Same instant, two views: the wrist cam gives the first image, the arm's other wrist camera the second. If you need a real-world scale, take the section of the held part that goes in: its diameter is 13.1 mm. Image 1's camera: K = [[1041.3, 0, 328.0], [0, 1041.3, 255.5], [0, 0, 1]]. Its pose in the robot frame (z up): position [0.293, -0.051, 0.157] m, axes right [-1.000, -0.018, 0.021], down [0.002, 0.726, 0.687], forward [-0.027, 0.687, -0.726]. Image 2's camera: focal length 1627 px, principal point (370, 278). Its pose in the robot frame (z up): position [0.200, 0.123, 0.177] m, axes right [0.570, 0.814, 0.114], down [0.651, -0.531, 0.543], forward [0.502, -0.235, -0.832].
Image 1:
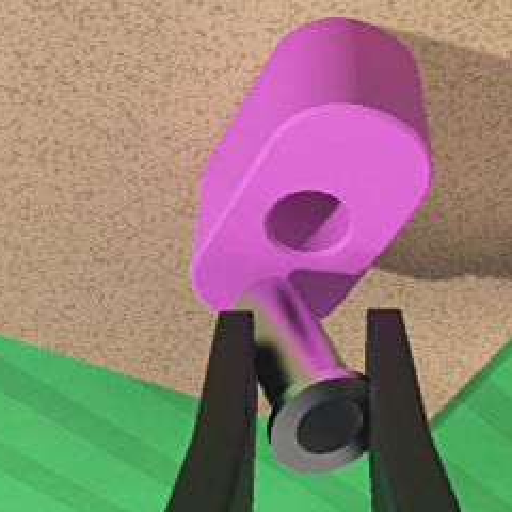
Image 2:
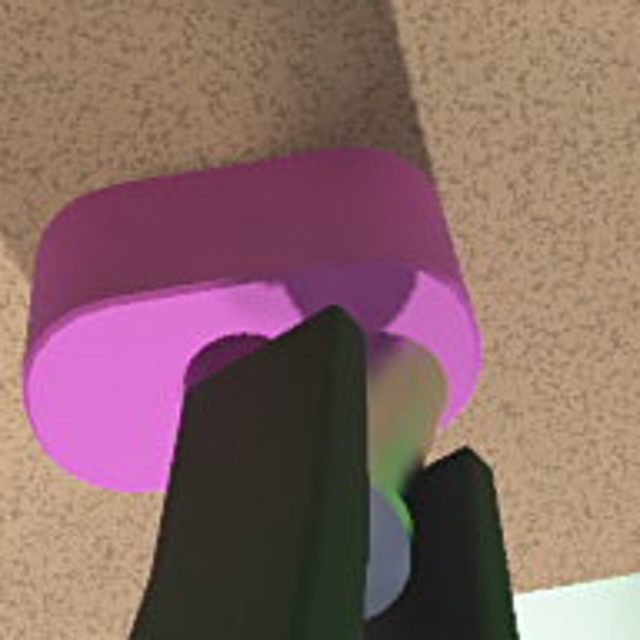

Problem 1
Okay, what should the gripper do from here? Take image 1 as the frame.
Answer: Swing the held part's tail end 18 deg left and 12 deg away from the camera, pivoting on its tip. Move the held part 6.7 mm right and 14.5 mm towards the camera. Then push it straight in.
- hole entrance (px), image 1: (309, 225)
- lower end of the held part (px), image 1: (268, 310)
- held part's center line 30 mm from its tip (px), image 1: (326, 421)
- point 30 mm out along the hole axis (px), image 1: (311, 366)
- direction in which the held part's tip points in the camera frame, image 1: [-0.33, -0.50, 0.80]
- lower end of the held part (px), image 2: (389, 386)
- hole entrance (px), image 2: (243, 385)
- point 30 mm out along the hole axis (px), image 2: (259, 572)
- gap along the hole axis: 5.4 mm
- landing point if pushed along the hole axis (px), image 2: (383, 357)
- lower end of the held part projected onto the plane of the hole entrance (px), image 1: (268, 287)

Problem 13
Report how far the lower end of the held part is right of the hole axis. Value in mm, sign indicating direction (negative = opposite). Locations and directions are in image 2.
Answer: 16.0

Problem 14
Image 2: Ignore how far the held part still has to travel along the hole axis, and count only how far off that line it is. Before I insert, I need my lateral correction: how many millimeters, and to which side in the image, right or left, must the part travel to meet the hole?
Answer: 16.0 mm, left

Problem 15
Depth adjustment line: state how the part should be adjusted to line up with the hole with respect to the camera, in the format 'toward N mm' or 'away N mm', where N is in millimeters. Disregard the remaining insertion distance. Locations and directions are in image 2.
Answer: away 1.0 mm

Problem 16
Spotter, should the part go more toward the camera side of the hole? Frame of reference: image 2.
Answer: No
